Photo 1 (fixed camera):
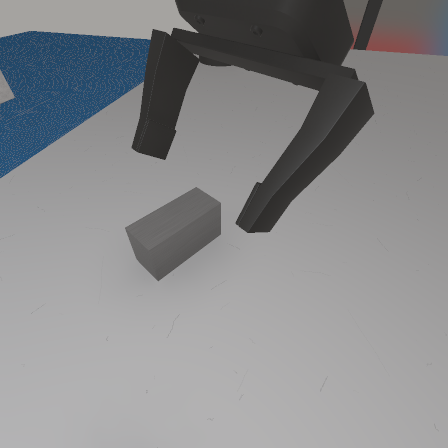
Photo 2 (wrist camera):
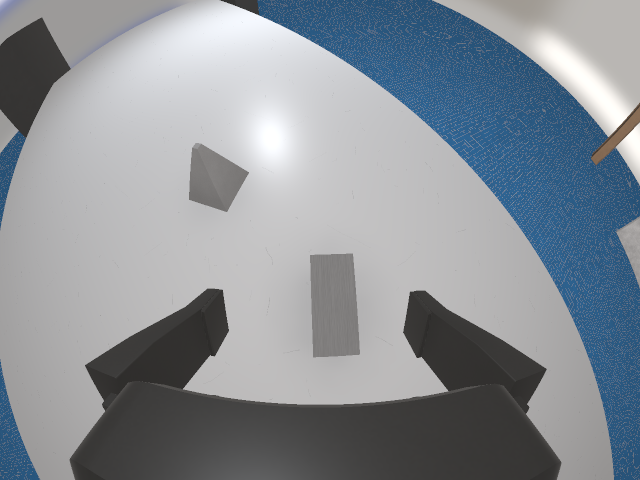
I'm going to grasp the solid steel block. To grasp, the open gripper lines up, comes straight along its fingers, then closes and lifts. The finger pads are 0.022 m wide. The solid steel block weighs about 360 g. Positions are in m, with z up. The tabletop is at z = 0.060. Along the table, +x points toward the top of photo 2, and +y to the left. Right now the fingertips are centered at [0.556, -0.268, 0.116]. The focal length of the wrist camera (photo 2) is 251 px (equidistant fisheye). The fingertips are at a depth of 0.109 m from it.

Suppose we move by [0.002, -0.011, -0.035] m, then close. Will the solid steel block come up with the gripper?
Yes.
